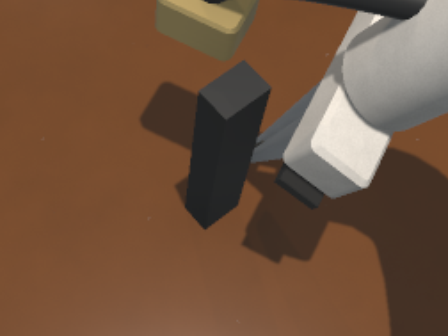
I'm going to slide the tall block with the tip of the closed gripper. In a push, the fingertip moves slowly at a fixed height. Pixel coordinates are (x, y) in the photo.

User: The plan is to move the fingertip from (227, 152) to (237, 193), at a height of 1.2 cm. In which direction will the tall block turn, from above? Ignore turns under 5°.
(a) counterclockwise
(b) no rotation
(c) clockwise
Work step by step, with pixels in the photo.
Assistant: In the photo, it goes mostly down.
The center of mass is at (221, 157). Projected to the push's height, it's at (213, 197).
The push's line passes right of the center of mass.
Pushing down, right of the center of mass, turns it clockwise.
Answer: c
